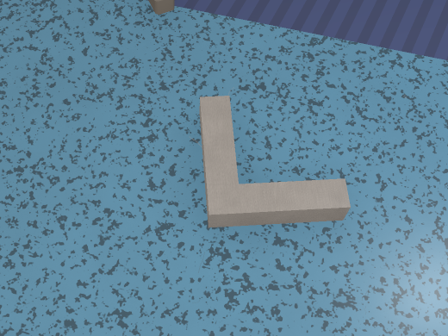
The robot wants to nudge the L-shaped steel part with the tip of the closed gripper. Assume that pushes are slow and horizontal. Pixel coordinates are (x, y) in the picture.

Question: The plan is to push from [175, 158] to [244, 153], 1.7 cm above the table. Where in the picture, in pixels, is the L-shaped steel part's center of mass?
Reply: [250, 178]

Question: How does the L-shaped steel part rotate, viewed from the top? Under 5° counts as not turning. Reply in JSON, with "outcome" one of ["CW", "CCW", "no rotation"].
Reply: {"outcome": "CW"}
